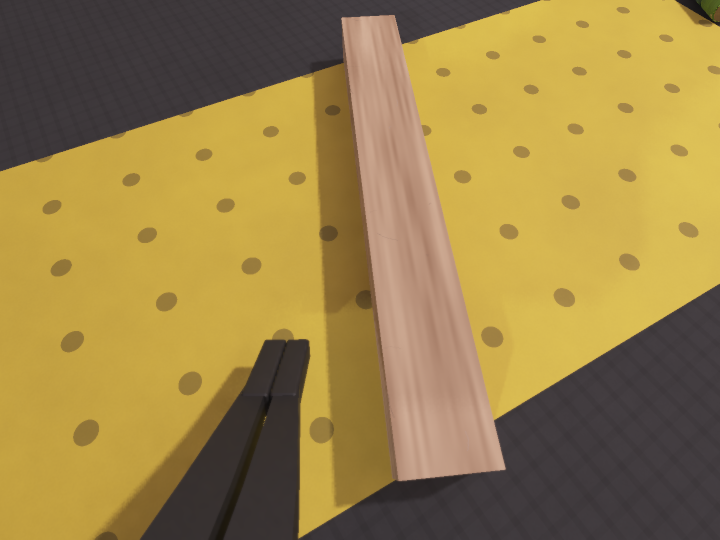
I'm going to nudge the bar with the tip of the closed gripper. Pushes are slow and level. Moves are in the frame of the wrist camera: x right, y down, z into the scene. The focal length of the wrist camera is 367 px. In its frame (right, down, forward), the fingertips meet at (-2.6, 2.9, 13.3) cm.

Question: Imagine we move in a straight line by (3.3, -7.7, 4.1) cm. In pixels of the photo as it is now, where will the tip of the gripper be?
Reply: (373, 167)

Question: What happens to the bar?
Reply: It slides along with almost no turn.
